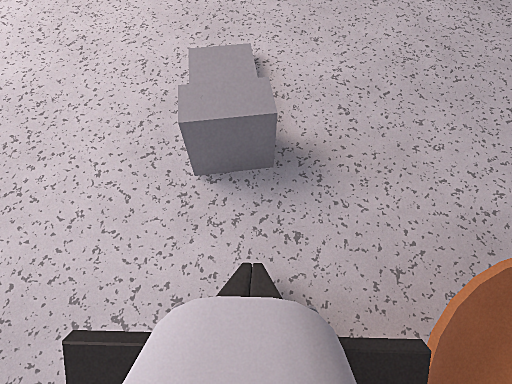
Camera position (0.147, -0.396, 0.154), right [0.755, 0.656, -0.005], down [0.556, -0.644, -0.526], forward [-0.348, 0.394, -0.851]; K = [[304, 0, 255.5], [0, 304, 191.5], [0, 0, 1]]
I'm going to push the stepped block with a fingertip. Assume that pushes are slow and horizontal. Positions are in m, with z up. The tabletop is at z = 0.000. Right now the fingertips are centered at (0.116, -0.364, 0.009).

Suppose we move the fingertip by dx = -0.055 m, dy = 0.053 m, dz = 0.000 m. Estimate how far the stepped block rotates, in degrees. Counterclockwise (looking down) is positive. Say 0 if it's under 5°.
0

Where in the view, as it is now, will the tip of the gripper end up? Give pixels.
(241, 149)

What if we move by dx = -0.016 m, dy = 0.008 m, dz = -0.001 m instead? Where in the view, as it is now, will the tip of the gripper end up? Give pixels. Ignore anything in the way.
(238, 239)
